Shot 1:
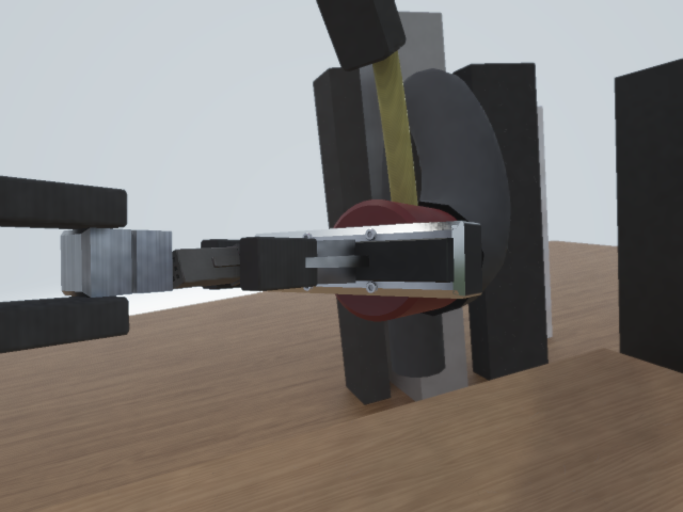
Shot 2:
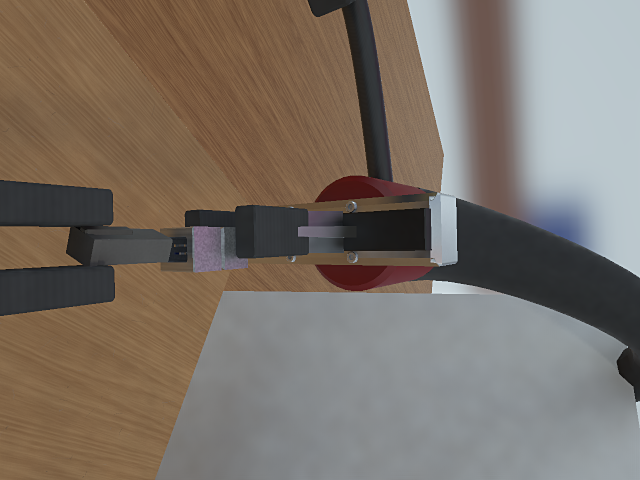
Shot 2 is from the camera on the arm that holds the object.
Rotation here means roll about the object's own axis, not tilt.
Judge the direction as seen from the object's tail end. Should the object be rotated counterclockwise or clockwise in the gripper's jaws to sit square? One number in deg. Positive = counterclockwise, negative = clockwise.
20
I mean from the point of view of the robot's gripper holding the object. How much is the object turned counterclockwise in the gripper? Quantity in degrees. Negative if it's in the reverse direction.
-20
